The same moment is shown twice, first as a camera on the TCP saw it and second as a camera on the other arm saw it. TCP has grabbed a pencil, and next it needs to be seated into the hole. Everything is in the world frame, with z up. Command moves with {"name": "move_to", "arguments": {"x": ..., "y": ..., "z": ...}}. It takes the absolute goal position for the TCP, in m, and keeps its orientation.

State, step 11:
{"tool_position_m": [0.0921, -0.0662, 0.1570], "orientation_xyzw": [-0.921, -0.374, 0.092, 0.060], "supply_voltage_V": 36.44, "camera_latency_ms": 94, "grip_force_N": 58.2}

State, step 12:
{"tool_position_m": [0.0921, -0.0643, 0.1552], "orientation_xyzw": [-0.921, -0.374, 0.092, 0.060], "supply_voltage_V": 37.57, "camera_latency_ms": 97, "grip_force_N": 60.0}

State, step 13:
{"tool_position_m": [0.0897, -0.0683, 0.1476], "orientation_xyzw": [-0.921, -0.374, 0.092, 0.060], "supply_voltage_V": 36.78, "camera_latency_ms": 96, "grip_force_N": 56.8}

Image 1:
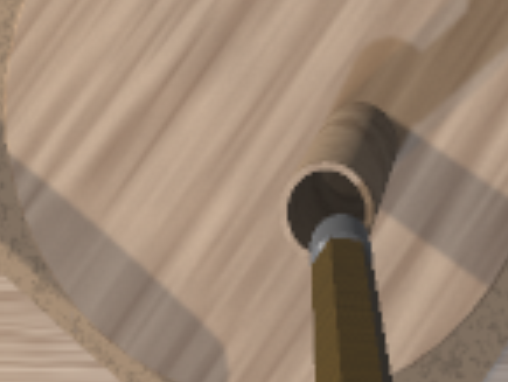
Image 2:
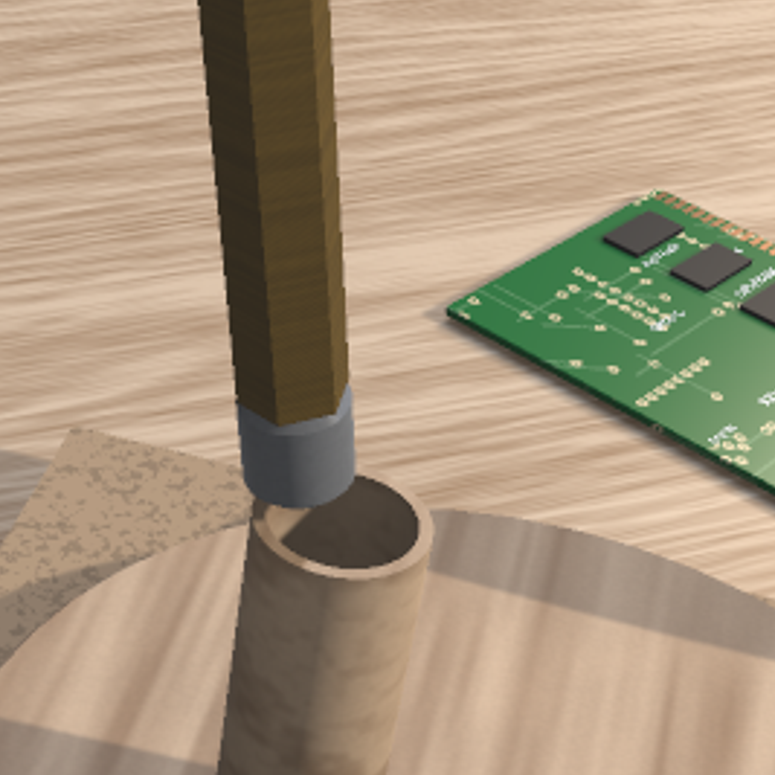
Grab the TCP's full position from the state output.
[0.0897, -0.0683, 0.1476]
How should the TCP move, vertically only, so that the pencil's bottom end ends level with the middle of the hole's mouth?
{"name": "move_to", "arguments": {"x": 0.0897, "y": -0.0683, "z": 0.1457}}
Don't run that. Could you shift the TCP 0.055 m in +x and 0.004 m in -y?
{"name": "move_to", "arguments": {"x": 0.1447, "y": -0.0723, "z": 0.1476}}
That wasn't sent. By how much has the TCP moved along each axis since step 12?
[-0.0024, -0.0040, -0.0076]
